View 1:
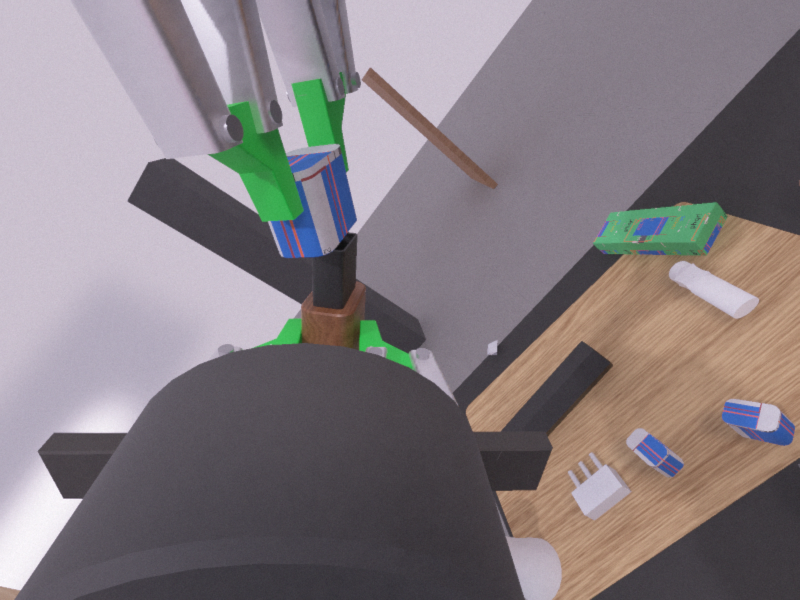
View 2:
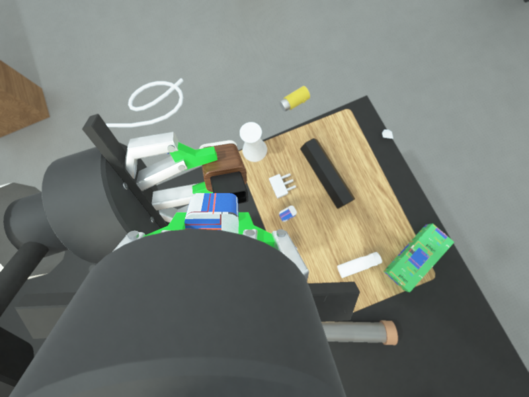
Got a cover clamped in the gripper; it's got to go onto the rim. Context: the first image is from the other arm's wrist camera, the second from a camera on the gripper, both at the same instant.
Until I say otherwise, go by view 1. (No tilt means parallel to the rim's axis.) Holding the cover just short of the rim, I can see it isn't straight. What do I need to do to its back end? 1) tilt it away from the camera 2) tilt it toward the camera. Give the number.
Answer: 1
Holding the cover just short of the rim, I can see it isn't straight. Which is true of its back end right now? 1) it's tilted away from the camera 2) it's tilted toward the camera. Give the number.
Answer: 2
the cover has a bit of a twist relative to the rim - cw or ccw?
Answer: cw
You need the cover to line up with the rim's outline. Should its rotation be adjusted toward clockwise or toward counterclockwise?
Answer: It should be adjusted toward counterclockwise.
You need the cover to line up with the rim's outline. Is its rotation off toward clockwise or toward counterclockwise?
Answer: It's off toward clockwise.
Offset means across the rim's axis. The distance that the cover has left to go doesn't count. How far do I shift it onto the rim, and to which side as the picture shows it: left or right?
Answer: 4.8 mm to the right
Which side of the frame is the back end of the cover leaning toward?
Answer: Left
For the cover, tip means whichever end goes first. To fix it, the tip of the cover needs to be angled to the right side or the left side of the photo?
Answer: It needs to be angled to the left side.
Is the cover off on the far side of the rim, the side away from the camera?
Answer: No
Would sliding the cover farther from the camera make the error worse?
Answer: No
